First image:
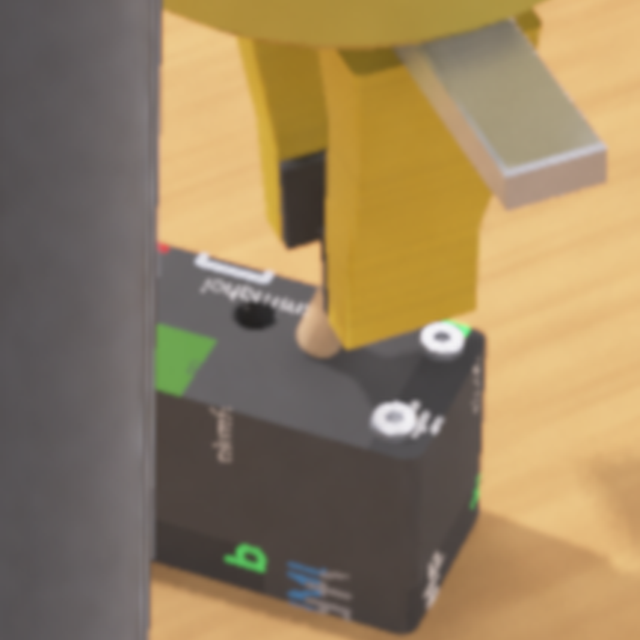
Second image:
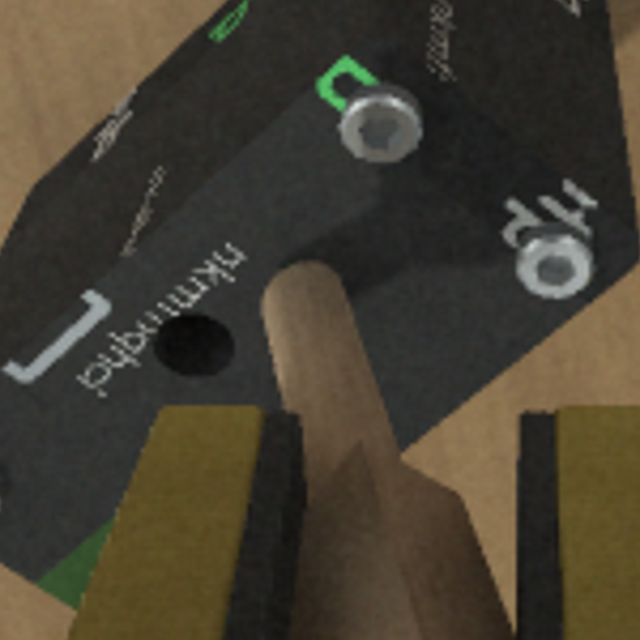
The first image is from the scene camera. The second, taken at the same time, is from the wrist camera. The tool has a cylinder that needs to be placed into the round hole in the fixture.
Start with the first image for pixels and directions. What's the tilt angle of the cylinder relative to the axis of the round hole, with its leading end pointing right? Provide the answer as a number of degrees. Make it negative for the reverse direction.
-15.6

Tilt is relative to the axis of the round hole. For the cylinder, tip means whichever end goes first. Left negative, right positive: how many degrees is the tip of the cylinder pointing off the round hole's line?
-15.6°

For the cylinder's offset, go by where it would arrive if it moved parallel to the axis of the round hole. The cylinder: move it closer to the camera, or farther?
Farther

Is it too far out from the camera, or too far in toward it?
Too far in toward the camera, 6.3 mm.

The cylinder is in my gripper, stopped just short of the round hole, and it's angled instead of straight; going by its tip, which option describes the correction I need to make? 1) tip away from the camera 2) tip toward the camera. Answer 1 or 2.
2

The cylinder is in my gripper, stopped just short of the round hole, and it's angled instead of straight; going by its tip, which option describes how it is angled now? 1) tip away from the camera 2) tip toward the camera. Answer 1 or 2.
1
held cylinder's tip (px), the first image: x=319, y=338
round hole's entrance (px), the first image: x=255, y=315
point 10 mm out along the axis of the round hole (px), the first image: x=255, y=259
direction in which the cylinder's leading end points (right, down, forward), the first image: [-0.29, 0.58, 0.76]
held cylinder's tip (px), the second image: x=302, y=299
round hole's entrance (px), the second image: x=193, y=345
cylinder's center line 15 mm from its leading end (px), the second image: x=342, y=437
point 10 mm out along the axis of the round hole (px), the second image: x=161, y=460
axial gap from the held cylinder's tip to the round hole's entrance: 1.3 mm
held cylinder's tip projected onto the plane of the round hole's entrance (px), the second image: x=305, y=286
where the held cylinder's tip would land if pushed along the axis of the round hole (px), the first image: x=319, y=345

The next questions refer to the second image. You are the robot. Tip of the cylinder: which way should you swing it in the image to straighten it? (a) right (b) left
a
